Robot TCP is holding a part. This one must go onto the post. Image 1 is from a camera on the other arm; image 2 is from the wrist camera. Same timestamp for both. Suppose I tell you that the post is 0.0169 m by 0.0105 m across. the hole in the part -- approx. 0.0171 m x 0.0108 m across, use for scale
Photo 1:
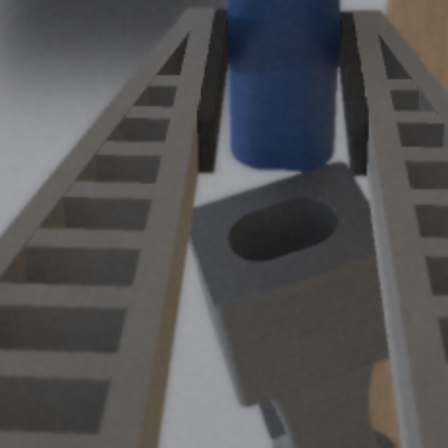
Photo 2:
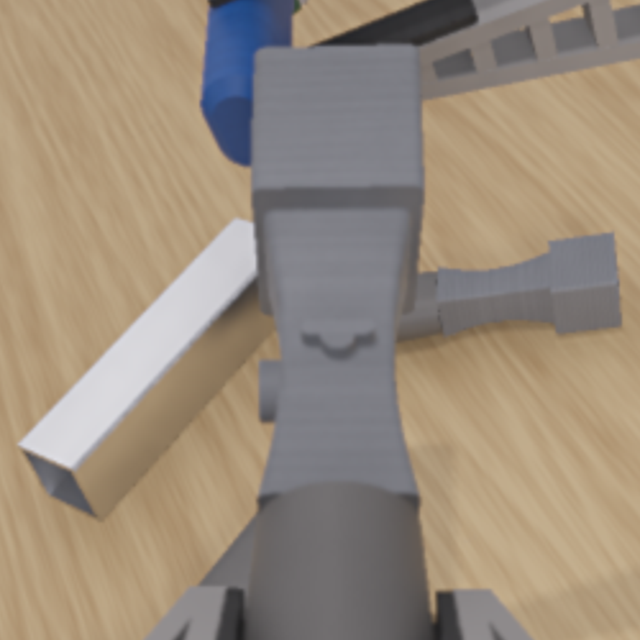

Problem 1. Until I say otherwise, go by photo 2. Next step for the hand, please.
Swing the part's back end 9° closer to the camera, pivoting on its leading end. Twist it 18° counterclockwise, as seen from its back end. Move the part 12.9 mm left and 4.7 mm farther from the camera. Then slide it straight on.

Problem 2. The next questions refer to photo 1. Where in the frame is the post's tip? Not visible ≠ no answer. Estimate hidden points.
[282, 158]

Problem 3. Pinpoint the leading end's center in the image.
[282, 228]

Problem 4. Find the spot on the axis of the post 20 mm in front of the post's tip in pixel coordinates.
[281, 249]

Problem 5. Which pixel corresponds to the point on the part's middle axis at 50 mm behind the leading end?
[324, 431]

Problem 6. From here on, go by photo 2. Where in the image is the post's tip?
[244, 132]

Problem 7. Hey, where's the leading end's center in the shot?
[336, 119]

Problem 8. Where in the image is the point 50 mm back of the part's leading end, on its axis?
[337, 436]

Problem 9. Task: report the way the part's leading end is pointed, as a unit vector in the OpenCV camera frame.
[0.02, -0.91, 0.42]

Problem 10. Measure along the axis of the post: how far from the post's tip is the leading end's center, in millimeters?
2.4 mm

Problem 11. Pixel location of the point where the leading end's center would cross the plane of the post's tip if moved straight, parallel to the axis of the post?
[336, 107]

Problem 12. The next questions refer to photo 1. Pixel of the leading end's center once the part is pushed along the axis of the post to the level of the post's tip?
[283, 216]

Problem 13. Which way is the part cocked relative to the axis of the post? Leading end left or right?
Left

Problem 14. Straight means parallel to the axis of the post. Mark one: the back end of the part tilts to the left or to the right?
right
